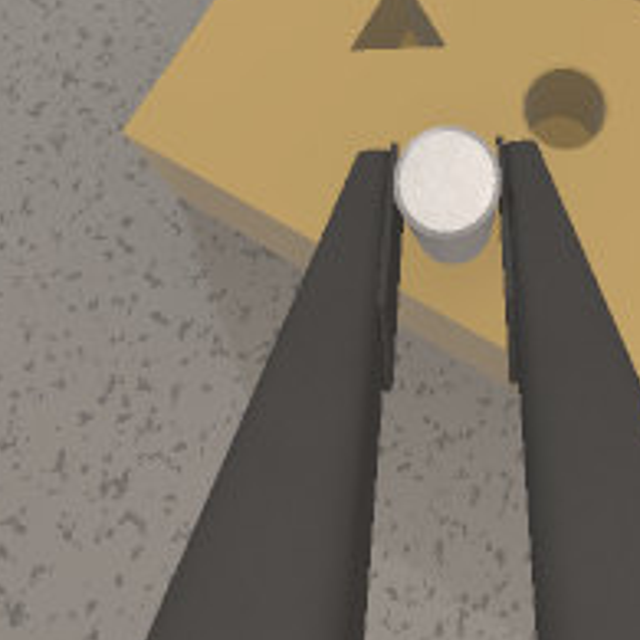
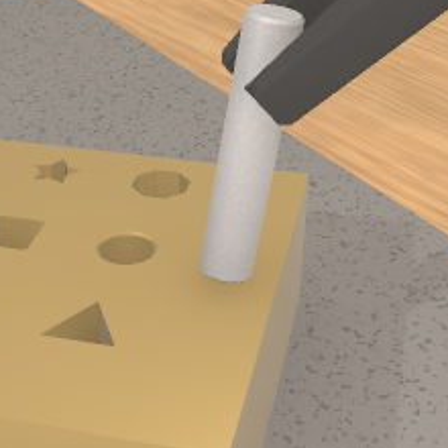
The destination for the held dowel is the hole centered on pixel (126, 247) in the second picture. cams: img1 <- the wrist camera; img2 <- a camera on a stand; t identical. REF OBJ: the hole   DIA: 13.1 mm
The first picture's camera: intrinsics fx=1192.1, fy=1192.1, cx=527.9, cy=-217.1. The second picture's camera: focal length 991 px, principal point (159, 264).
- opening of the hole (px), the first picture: (565, 106)
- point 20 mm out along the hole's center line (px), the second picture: (124, 170)
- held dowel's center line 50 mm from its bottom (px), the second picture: (268, 50)
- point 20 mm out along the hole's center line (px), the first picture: (570, 62)
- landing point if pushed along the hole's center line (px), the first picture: (453, 226)
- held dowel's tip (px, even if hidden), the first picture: (453, 223)

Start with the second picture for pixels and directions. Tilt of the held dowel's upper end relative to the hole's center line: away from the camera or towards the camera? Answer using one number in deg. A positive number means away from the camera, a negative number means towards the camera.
+4

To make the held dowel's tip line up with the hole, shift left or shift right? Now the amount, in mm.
left, 22 mm

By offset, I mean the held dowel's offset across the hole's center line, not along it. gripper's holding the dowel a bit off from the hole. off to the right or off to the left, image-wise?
to the right

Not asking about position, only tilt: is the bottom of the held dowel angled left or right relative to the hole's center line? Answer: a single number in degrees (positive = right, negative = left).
-8

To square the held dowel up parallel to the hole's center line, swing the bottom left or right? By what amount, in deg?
right, 8°

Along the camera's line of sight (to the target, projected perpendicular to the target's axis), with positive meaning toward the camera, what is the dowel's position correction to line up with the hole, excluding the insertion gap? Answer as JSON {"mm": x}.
{"mm": -13}

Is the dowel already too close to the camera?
Yes
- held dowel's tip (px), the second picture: (225, 270)
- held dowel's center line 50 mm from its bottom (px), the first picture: (448, 188)
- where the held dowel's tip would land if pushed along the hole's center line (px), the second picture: (225, 278)
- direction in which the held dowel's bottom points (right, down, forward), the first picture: [-0.05, 0.42, 0.91]
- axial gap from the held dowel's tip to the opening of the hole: 2 mm
